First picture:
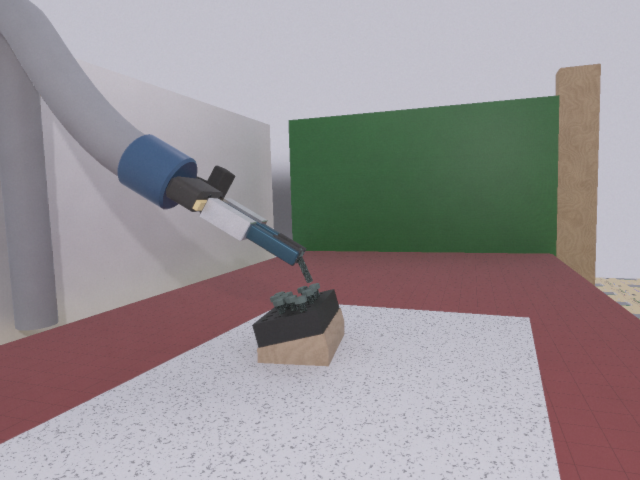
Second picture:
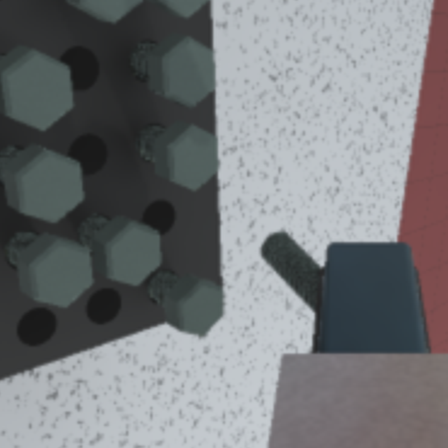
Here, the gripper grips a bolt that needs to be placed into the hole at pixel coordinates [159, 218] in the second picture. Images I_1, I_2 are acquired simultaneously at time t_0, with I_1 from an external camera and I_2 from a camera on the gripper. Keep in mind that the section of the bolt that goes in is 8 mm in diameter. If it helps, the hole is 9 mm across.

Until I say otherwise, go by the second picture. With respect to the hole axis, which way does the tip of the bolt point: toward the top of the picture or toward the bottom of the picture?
up

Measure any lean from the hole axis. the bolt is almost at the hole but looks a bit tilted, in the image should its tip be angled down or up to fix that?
its tip should be angled down.

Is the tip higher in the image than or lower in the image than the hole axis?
higher

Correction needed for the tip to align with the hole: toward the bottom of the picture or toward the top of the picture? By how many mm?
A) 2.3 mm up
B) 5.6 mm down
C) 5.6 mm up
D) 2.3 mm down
B

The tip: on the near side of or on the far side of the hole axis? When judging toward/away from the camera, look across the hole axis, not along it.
far side

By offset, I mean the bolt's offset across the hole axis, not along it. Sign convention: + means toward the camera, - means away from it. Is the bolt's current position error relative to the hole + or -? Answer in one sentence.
The error is -.

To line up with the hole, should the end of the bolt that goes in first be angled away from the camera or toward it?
away

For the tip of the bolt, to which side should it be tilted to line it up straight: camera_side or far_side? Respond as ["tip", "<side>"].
["tip", "far_side"]
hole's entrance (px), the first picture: (307, 307)
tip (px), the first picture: (310, 281)
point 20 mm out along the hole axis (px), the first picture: (302, 290)
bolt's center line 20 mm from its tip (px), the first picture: (303, 266)
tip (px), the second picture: (274, 245)
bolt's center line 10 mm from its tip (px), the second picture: (300, 271)
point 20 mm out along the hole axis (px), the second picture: (209, 242)
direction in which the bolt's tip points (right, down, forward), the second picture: [-0.60, -0.59, 0.53]
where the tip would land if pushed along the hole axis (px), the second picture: (199, 211)
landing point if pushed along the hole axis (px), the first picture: (316, 305)

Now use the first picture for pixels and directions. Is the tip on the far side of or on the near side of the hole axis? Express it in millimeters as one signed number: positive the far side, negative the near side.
-4.0

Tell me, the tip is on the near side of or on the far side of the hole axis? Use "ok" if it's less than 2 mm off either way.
near side
